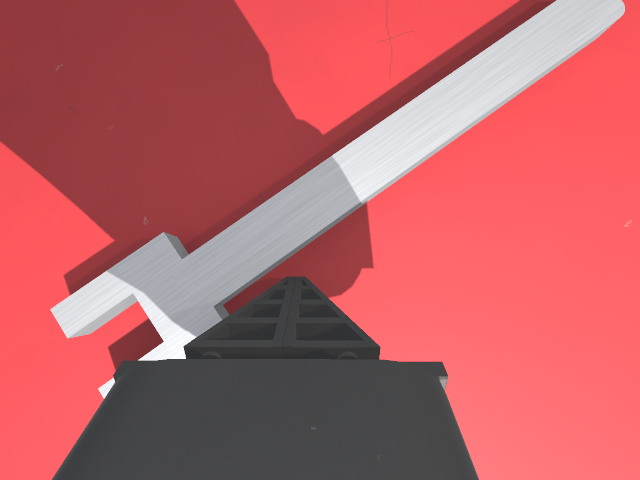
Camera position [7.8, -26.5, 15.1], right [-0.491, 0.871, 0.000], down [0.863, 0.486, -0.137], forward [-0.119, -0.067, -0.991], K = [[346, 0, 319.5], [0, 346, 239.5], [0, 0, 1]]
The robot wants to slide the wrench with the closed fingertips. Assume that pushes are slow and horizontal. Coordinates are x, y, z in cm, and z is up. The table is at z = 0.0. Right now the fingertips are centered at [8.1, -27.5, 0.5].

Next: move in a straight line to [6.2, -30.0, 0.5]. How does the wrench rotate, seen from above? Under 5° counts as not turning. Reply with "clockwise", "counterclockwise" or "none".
clockwise

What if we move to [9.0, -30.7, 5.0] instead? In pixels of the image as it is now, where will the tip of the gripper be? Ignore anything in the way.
[175, 254]

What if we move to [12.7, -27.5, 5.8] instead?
[191, 438]

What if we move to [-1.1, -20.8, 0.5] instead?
[532, 175]

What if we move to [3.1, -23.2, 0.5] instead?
[439, 228]

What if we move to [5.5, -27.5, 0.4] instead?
[326, 230]
